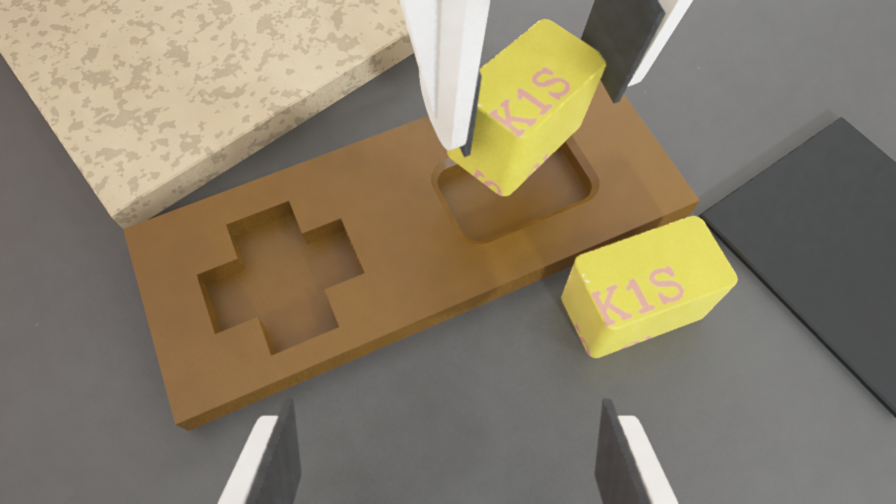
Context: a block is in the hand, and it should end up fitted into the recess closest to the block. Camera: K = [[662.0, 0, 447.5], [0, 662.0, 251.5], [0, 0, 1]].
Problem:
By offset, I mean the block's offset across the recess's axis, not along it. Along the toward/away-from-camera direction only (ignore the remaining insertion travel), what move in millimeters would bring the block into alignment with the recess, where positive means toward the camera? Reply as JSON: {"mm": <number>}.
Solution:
{"mm": 2.6}
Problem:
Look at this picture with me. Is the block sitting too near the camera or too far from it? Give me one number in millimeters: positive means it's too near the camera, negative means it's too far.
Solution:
-2.6 mm
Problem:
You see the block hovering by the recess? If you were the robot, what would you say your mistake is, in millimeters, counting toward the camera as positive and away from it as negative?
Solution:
-2.6 mm
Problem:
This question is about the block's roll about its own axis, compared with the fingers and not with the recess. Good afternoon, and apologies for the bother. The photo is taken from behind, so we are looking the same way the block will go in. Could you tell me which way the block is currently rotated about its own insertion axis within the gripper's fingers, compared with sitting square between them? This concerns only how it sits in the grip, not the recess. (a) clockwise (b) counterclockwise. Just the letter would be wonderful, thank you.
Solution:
b
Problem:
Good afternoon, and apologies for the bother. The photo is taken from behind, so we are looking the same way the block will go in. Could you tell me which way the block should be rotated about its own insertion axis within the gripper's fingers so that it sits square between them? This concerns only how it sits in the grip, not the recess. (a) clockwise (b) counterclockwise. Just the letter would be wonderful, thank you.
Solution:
a
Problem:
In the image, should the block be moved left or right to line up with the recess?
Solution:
Right
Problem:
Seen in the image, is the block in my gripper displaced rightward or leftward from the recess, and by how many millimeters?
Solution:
Leftward, 1.5 mm
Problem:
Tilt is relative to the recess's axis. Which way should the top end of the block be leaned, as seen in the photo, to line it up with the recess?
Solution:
Left
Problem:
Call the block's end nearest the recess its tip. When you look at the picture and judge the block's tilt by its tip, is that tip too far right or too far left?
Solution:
The tip is too far left.
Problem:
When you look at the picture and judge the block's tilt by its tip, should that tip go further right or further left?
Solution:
The tip should go further right.
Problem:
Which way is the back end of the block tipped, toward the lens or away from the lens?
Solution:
Away from the lens
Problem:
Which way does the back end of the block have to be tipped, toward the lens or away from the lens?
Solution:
Toward the lens
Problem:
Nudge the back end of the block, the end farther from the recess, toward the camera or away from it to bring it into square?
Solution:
Toward the camera
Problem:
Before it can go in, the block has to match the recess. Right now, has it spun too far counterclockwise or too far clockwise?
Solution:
counterclockwise
